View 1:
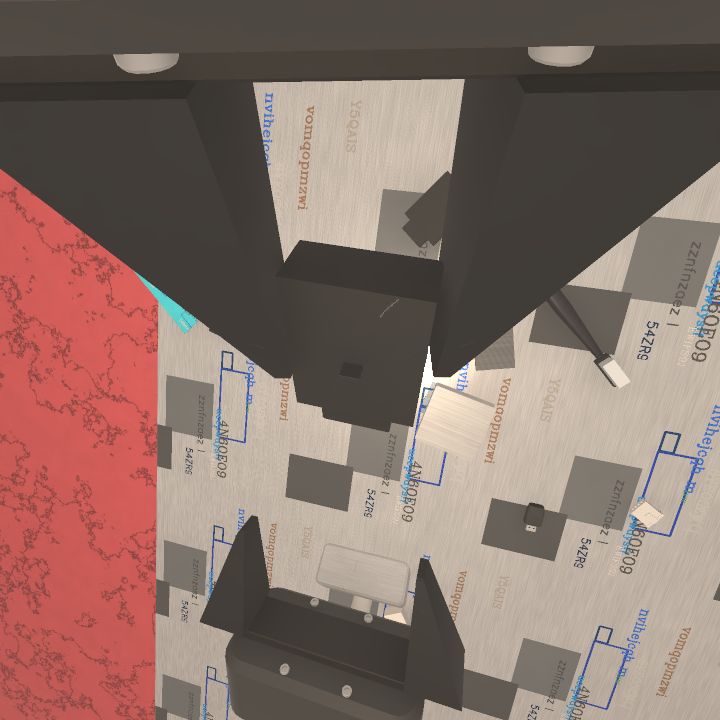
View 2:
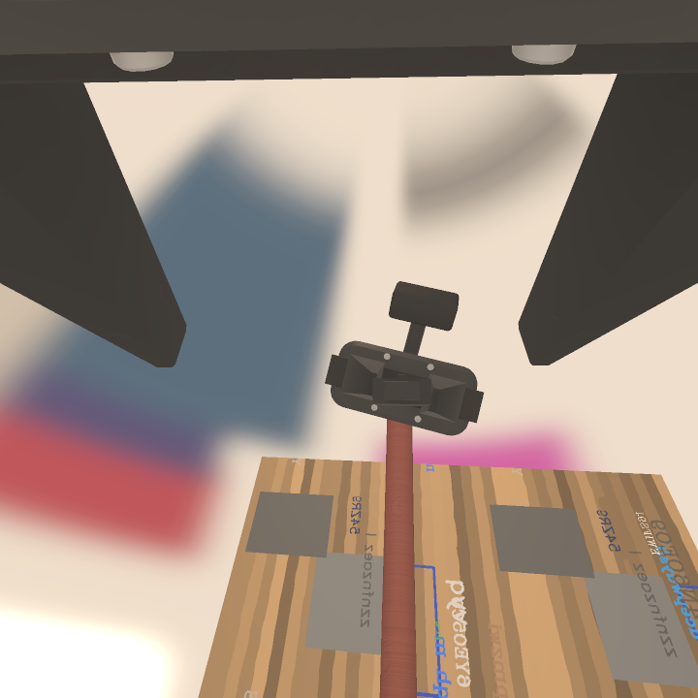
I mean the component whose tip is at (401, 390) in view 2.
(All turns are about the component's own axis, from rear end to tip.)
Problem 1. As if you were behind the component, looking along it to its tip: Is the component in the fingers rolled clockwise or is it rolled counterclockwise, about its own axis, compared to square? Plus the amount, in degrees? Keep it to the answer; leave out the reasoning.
clockwise, 13.8°
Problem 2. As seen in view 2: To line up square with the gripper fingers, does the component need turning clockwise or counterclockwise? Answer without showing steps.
clockwise
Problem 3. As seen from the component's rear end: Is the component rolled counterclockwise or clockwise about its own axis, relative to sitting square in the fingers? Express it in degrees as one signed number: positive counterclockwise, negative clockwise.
-13.8
